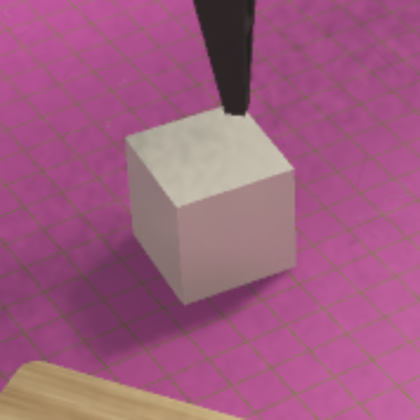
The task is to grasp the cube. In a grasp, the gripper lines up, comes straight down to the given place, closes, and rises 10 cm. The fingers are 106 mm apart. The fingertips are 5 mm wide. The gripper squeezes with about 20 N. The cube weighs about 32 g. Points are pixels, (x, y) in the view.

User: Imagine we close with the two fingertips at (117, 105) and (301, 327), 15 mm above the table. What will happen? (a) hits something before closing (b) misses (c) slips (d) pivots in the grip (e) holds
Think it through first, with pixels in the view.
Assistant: Way in: clear.
The fingers overlap it by 18 mm from their tips.
Width at the pads: 32 mm
Once gripped, the pads press on it head-on.
Weight: about 32 g
Center of mass: (211, 202), 3 mm horizontally from the middle of where it's gripped
The pads can hold that.
Answer: e
